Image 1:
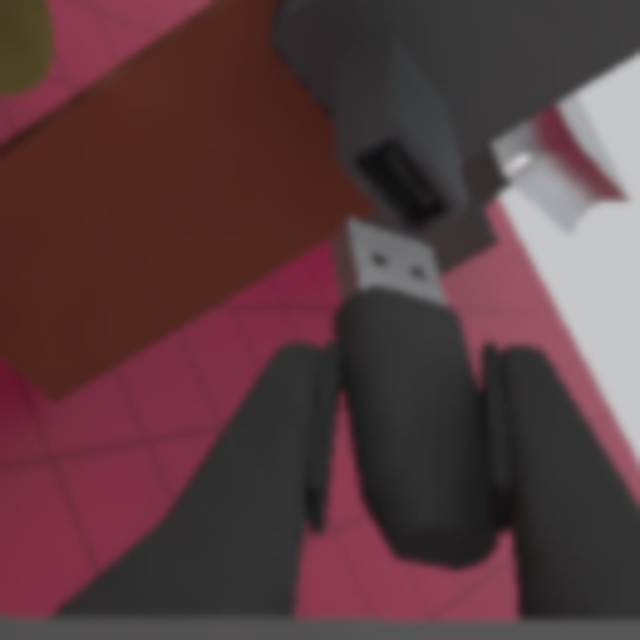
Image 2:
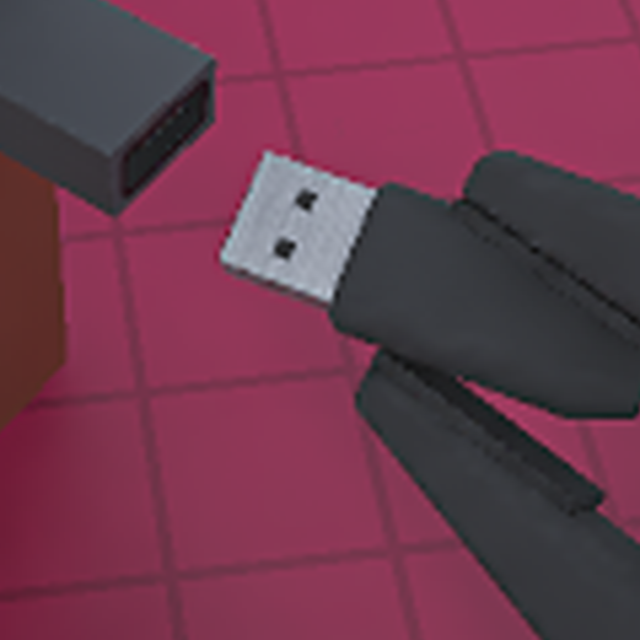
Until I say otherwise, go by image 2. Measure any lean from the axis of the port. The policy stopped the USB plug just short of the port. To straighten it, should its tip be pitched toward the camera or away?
Its tip should be pitched away from the camera.
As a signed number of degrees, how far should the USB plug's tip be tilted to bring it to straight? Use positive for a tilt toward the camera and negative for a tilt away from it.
-7°
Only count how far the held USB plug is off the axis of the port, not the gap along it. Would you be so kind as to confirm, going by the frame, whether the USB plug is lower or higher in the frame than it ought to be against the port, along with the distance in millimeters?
Lower, 3 mm
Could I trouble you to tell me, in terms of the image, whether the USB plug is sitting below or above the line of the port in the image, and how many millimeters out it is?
Below, 3 mm
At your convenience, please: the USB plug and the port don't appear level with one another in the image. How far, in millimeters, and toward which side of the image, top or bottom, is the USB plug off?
Toward the bottom, 3 mm
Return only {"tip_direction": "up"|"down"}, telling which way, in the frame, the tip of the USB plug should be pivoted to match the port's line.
{"tip_direction": "up"}
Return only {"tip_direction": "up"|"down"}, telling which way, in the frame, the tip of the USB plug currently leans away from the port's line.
{"tip_direction": "down"}
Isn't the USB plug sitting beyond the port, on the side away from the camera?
Yes
